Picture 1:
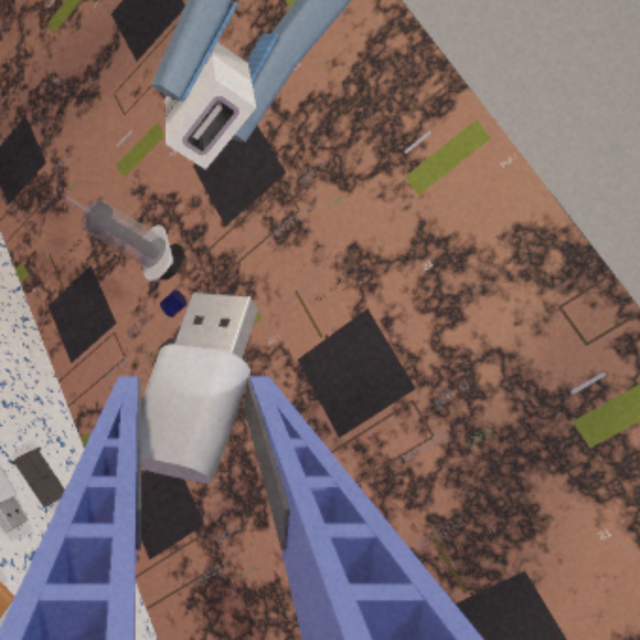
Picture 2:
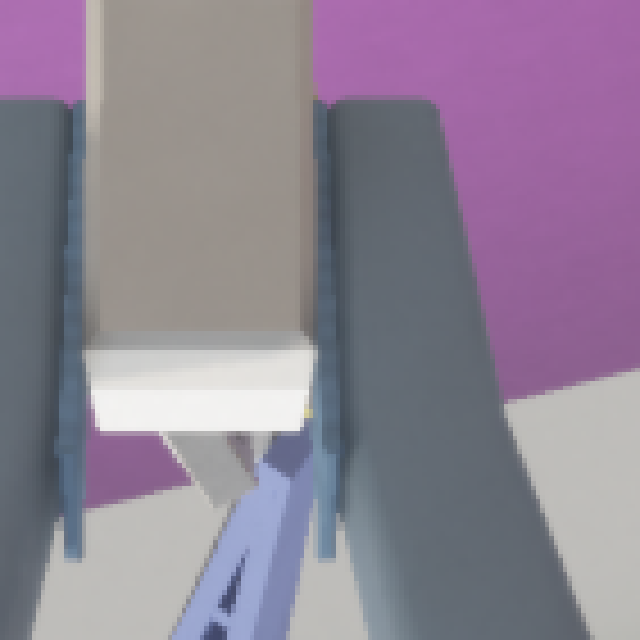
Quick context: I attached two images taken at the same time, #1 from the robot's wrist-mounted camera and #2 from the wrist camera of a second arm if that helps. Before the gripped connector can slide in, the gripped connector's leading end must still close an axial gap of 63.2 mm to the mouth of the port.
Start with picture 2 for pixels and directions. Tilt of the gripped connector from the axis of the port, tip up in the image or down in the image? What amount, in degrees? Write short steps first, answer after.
Tip at (200, 444)
10 mm back along its center line: (195, 403)
If it were straight, that would be at (200, 464)
The difference has a component of 58.5 px up in the image
At about 11.29 px/mm, that's 58.5 / 11.29 = 5.2 mm
Its back end leans asin(5.2 / 10) = 31° that way, so its tip points down in the image
Answer: Down, 31°
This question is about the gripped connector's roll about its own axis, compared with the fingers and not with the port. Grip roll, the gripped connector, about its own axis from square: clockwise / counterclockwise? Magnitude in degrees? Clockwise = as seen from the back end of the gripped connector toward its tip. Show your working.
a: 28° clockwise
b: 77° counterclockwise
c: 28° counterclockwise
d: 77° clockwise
Across its tip, its midline runs from (177, 457) to (223, 430)
Square in the fingers, that would run from (186, 466) to (213, 422)
So it's rolled about 28° counterclockwise
Answer: c
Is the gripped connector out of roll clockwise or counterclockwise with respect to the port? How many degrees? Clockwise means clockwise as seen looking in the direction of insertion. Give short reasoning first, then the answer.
Across its tip, its midline runs from (177, 457) to (223, 430)
Matched to the port, that would run from (173, 444) to (227, 444)
So it's rolled about 32° clockwise
Answer: Clockwise, 32°
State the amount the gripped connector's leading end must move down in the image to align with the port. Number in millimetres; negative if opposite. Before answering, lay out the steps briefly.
Tip at (200, 444), port at (199, 272)
Gap along the axis ≈ 63.2 mm
Pushed straight in, it lands at (200, 261)
Its miss has a component of 11.5 px up in the image
Scale that way ≈ 15.98 px/mm
Offset = 11.5 / 15.98 = 0.7 mm
Answer: 0.7
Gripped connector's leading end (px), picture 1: (225, 300)
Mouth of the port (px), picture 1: (210, 126)
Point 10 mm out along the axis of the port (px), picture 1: (212, 148)
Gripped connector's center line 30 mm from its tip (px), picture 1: (173, 450)
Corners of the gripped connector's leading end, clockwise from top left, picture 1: (192, 292), (250, 296), (259, 308), (201, 304)
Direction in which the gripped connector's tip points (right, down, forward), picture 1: [0.33, -0.90, 0.29]
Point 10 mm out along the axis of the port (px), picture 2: (199, 309)
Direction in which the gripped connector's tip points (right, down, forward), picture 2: [0.04, 0.29, -0.95]
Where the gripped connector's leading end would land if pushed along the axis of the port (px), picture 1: (208, 128)
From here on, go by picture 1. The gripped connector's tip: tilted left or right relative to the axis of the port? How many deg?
Right, 22°
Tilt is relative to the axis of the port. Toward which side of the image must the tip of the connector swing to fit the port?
Left
